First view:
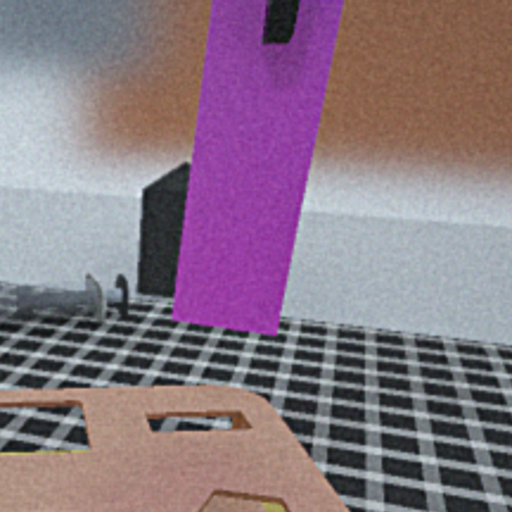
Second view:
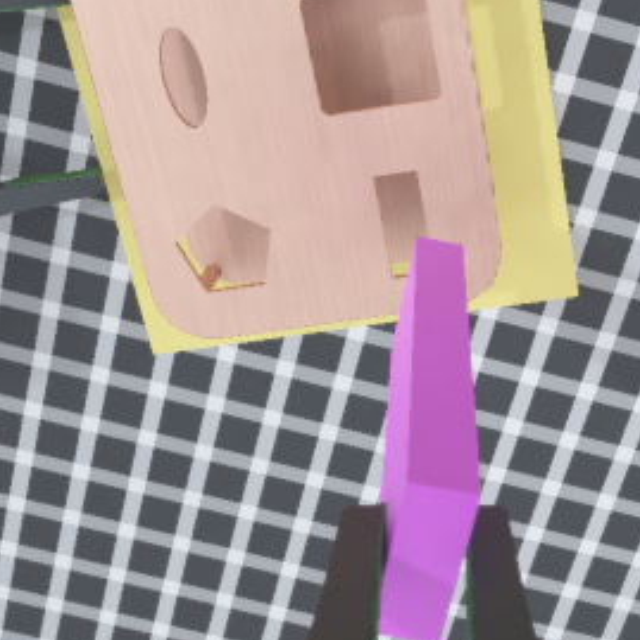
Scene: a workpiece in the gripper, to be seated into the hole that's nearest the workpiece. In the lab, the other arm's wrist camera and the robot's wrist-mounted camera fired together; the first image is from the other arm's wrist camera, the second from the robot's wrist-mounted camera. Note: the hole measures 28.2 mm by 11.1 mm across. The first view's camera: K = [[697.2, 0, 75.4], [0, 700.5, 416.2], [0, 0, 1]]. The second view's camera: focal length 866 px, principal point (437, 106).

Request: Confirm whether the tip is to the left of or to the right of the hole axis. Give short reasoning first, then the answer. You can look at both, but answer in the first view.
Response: Tip at (224, 321), hole at (197, 420)
Gap along the axis ≈ 26.9 mm
Pushed straight in, it lands at (214, 411)
Its miss has a component of 15.3 px right
Scale that way ≈ 3.59 px/mm
Offset = 15.3 / 3.59 = 4.3 mm
Answer: Right
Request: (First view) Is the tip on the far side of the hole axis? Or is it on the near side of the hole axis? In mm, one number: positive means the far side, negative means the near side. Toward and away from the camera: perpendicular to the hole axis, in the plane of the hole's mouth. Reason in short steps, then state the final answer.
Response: The first view: tip at (224, 321), hole at (197, 420)
The second view: tip at (427, 294), hole at (404, 225)
Let g be the gap along the axis, d the offset away from the first view's camera, and s the offset to the right in the first view
s ≈ 4.3 mm
In the first view it looks 27.2 mm out along the axis: 0.89 g + 0.46 d - 0.01 s = 27.2
In the second view it looks 7.2 mm across the axis (right is positive): 1.0 d + 0.01 s = 7.2
Solving: g = 26.9 mm, d = 7.2 mm
Answer: 7.2
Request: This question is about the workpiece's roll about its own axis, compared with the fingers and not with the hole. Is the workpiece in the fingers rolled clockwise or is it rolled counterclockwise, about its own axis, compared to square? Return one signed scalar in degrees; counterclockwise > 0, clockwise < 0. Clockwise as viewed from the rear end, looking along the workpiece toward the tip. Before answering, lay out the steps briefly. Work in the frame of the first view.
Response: Across its tip, its midline runs from (174, 314) to (277, 329)
Square in the fingers, that would run from (173, 317) to (276, 326)
So it's rolled about 12° clockwise
Answer: -12
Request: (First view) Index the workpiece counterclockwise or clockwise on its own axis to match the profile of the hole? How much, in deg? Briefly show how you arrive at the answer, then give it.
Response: Across its tip, its midline runs from (174, 314) to (277, 329)
Matched to the hole, that would run from (174, 320) to (274, 323)
So it's rolled about 21° clockwise
Answer: 21 deg counterclockwise
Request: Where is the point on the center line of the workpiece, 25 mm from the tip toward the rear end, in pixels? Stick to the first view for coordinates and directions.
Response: (240, 227)
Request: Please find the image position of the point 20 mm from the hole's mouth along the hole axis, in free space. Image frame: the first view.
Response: (204, 354)
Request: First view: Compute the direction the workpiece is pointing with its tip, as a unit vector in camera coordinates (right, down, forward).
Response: [-0.06, 0.89, 0.45]
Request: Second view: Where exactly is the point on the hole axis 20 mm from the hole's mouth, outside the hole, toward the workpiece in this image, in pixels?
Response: (399, 259)
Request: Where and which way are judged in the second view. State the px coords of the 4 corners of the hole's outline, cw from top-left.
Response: (372, 176), (416, 170), (435, 273), (392, 279)
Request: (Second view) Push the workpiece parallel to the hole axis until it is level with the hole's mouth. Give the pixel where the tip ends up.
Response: (430, 244)
